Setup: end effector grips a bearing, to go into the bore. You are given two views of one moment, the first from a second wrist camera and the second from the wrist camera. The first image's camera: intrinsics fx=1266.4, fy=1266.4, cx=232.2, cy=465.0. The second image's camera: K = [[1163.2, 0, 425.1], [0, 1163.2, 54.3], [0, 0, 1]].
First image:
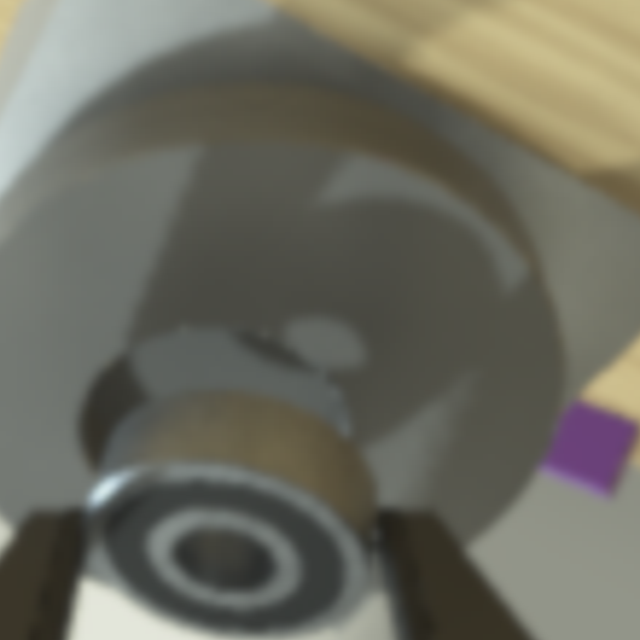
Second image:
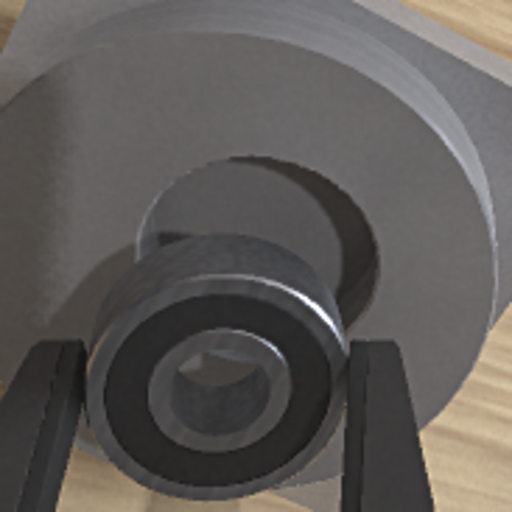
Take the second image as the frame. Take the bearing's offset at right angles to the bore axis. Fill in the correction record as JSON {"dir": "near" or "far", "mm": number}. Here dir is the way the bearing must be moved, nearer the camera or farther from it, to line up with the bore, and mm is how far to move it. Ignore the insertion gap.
{"dir": "near", "mm": 3.9}
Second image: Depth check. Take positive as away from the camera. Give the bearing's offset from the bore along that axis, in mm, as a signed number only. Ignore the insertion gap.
+3.9
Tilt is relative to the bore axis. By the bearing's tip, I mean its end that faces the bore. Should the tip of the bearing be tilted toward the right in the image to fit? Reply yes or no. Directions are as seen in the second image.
yes
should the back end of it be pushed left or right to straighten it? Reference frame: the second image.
left
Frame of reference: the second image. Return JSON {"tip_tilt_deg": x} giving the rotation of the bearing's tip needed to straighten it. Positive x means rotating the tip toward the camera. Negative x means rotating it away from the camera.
{"tip_tilt_deg": 7}
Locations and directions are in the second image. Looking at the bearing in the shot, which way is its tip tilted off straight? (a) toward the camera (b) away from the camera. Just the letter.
b
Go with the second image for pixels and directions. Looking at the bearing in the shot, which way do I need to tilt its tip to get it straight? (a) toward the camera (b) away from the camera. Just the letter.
a
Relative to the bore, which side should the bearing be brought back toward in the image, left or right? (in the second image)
Right
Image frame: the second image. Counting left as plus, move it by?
-2.2 mm
